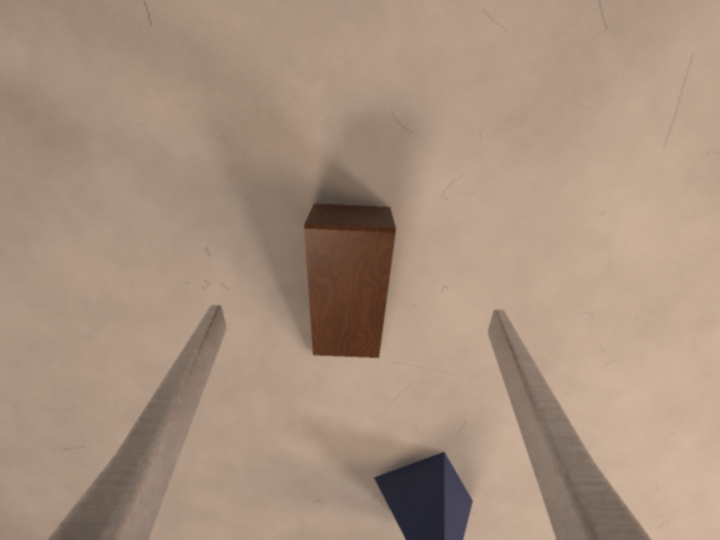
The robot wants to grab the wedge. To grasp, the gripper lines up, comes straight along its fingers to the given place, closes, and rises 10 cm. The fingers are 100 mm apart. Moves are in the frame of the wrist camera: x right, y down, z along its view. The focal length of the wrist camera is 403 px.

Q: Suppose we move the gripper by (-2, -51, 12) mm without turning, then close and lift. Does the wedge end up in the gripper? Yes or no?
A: No

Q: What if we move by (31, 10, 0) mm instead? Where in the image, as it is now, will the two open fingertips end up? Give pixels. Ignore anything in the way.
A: (307, 342) and (573, 346)

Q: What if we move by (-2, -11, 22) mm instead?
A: (235, 285) and (468, 289)
